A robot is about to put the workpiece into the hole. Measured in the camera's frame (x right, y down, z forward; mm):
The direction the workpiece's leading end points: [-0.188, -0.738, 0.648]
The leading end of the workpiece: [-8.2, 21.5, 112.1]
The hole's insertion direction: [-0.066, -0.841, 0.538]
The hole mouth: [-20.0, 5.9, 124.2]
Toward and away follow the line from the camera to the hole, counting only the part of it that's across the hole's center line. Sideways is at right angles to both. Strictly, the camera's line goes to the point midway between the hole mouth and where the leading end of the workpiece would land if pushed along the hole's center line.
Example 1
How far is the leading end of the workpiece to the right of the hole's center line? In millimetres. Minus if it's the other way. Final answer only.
10.2
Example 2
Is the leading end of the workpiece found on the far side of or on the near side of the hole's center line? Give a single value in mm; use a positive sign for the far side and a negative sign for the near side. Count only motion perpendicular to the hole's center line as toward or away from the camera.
-2.8
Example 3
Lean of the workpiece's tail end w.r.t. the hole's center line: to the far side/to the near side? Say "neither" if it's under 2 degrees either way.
Near side
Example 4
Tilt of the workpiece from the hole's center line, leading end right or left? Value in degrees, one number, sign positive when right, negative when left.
-6
